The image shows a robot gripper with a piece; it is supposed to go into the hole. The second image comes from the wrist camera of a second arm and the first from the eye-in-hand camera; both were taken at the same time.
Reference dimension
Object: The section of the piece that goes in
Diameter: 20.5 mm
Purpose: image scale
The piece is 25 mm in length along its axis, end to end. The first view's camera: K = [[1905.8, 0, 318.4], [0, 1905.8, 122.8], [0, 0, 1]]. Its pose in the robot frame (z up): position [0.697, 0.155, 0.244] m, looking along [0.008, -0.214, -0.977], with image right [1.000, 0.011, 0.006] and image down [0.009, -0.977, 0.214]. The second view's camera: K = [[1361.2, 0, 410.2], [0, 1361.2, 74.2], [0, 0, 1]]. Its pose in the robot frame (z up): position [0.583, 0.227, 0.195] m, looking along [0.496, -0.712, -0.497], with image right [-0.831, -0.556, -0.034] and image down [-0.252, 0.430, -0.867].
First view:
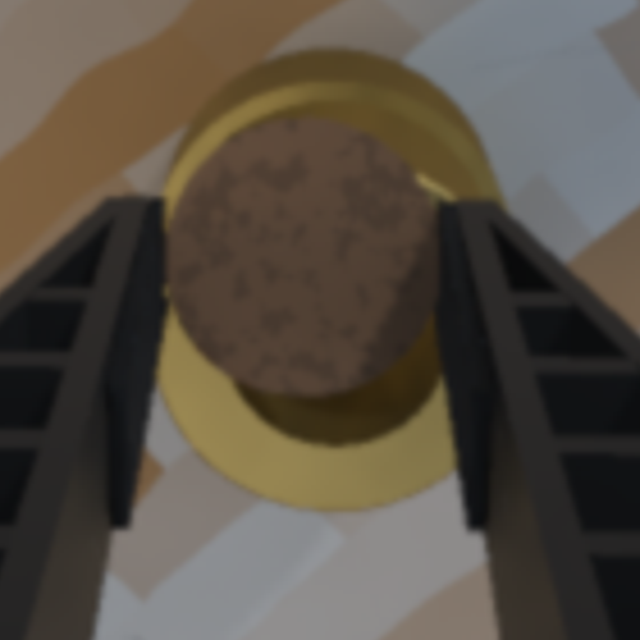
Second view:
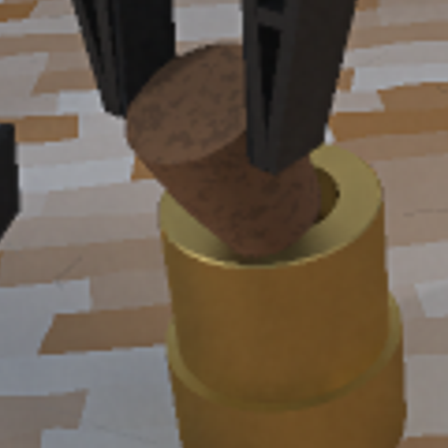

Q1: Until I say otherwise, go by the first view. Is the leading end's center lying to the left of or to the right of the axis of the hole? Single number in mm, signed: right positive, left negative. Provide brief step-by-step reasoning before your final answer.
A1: Leading end at (275, 283), hole at (336, 340)
Gap along the axis ≈ 3.3 mm
Pushed straight in, it lands at (275, 273)
Its miss has a component of 60.9 px left
Scale that way ≈ 10.8 px/mm
Offset = 60.9 / 10.8 = 5.6 mm
Answer: -5.6

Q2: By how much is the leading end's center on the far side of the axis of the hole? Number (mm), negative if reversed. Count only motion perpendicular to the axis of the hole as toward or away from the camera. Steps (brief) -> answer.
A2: The first view: leading end at (275, 283), hole at (336, 340)
The second view: leading end at (271, 211), hole at (270, 197)
Let g be the gap along the axis, d the offset away from the first view's camera, and s the offset to the right in the first view
s ≈ -5.6 mm
In the first view it looks -5.3 mm out along the axis: 0.32 g + 0.95 d + 0.05 s = -5.3
In the second view it looks -2.1 mm out along the axis: 0.82 g + 0.42 d + 0.38 s = -2.1
Solving: g = 3.3 mm, d = -6.4 mm
Answer: -6.4

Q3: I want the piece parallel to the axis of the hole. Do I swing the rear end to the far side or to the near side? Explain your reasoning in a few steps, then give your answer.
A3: Leading end at (275, 283)
20 mm back along its center line: (298, 261)
If it were straight, that would be at (270, 357)
The difference has a component of 89.7 px to the near side
At about 11.91 px/mm, that's 89.7 / 11.91 = 7.5 mm
Its rear end leans asin(7.5 / 20) = 22° that way, so its leading end points to the far side
Answer: Far side

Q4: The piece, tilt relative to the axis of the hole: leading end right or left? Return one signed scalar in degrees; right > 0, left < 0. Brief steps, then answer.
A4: Leading end at (275, 283)
20 mm back along its center line: (298, 261)
If it were straight, that would be at (270, 357)
The difference has a component of 27.6 px right
At about 12.46 px/mm, that's 27.6 / 12.46 = 2.2 mm
Its rear end leans asin(2.2 / 20) = 6° that way, so its leading end points left
Answer: -6

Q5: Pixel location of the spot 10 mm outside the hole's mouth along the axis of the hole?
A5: (337, 377)

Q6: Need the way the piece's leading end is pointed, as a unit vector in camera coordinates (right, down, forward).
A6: [-0.12, 0.17, 0.98]

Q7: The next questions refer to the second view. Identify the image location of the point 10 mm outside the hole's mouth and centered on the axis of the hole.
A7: (265, 142)

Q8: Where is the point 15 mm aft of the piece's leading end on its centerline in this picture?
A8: (228, 148)

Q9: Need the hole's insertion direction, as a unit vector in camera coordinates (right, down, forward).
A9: [0.03, 0.87, 0.50]

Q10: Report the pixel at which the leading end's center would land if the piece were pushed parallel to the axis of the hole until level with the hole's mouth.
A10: (273, 229)
